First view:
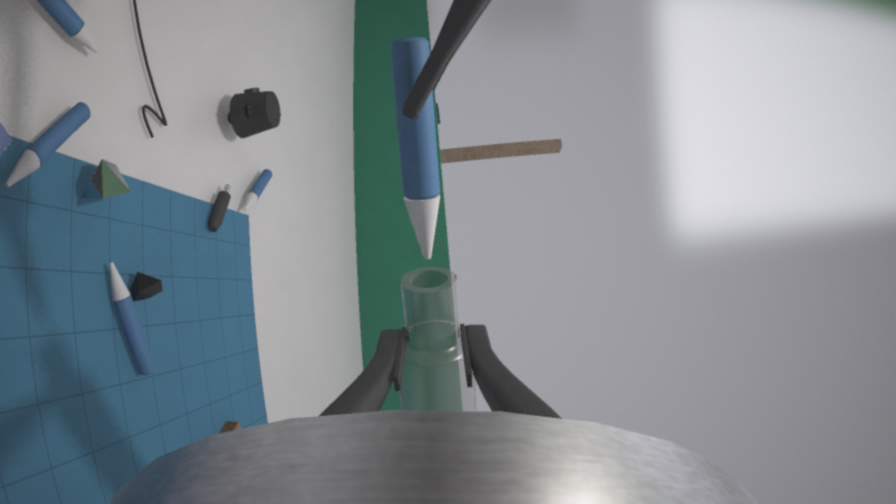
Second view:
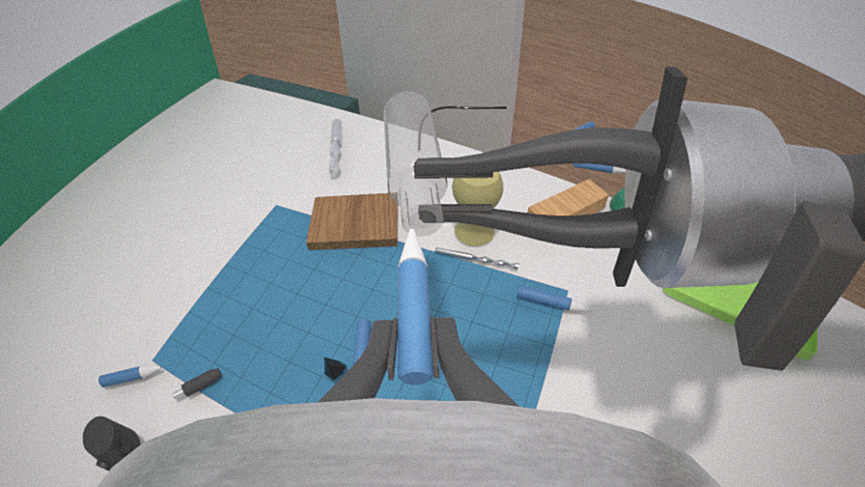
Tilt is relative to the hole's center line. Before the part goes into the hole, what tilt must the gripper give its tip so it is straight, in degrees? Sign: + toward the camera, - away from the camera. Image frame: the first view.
-4°

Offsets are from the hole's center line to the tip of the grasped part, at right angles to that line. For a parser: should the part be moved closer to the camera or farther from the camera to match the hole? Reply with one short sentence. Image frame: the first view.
It should be moved closer to the camera.
